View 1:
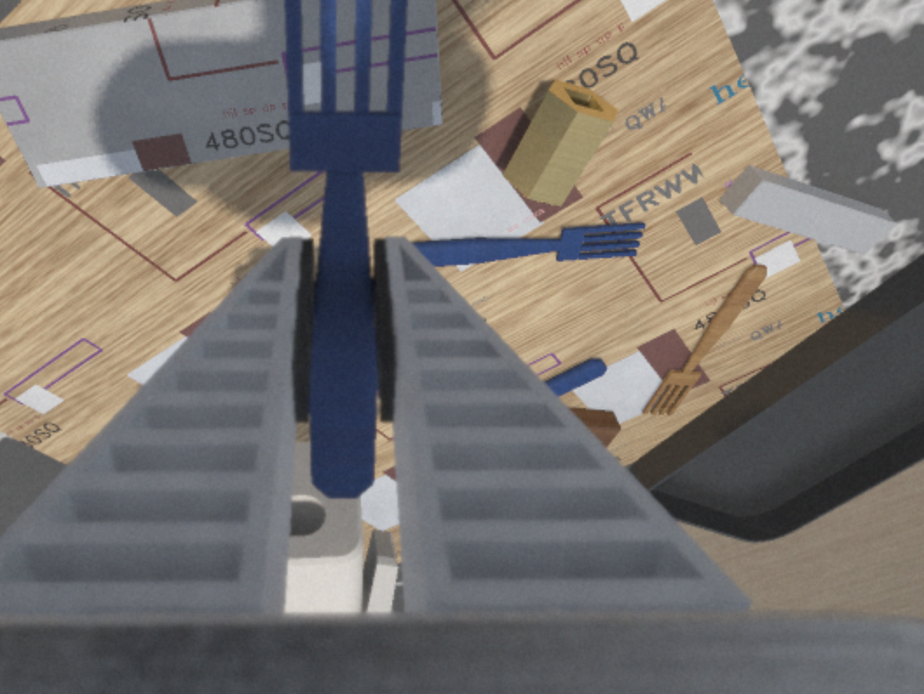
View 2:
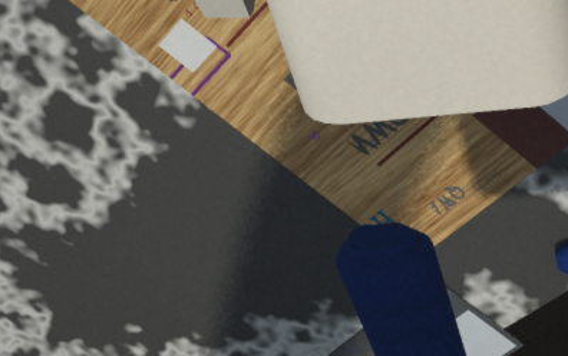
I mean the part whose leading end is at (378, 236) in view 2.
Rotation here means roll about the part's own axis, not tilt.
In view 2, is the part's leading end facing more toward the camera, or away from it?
toward

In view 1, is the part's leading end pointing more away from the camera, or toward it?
away
